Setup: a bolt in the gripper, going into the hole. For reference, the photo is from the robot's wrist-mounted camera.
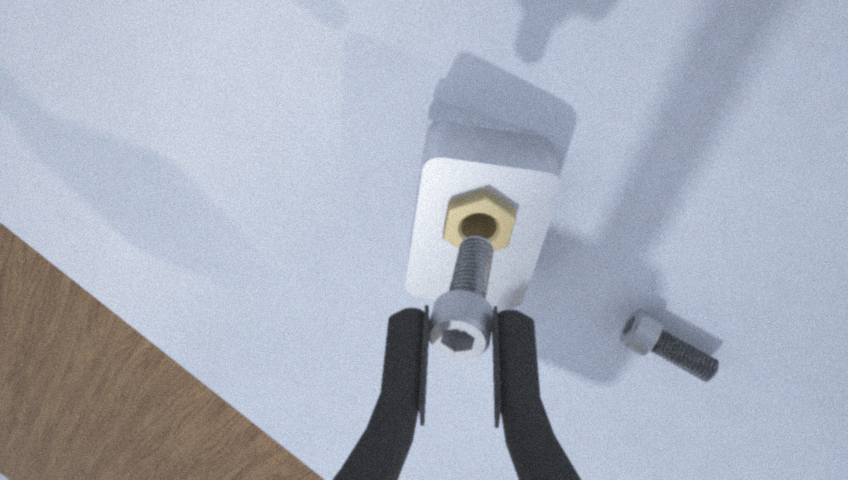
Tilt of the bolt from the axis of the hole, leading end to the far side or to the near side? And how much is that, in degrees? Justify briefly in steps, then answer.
Leading end at (476, 248)
20 mm back along its center line: (463, 311)
If it were straight, that would be at (477, 313)
The difference has a component of 1.3 px to the near side
At about 3.42 px/mm, that's 1.3 / 3.42 = 0.4 mm
Its tail end leans asin(0.4 / 20) = 1° that way, so its leading end points to the far side
Answer: 1° to the far side
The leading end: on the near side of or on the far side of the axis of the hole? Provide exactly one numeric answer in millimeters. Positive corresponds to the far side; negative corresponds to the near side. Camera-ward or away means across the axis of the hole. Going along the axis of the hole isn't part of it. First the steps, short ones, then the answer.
Leading end at (476, 248), hole at (478, 229)
Gap along the axis ≈ 21.1 mm
Pushed straight in, it lands at (475, 193)
Its miss has a component of 35.8 px to the near side
Scale that way ≈ 3.08 px/mm
Offset = 35.8 / 3.08 = 11.6 mm
Answer: -11.6
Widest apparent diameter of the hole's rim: 36 px
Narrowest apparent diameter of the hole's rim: 28 px
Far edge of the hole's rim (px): (479, 242)
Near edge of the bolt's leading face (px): (476, 235)
